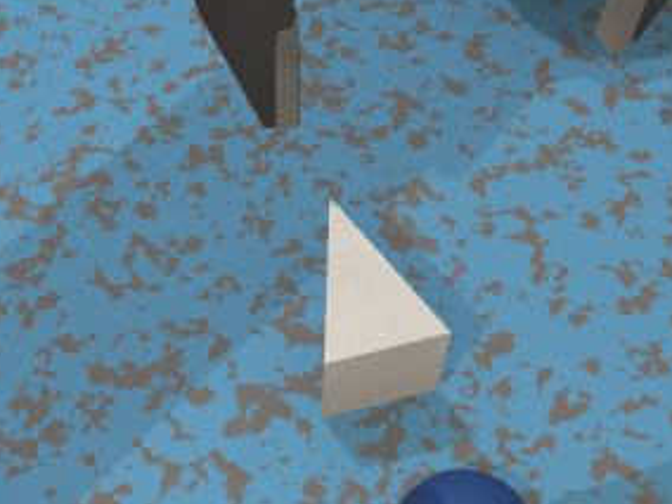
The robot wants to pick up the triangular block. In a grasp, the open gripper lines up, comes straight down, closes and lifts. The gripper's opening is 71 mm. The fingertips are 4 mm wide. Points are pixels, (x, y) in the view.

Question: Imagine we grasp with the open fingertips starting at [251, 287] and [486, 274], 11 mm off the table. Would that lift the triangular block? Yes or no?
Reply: Yes
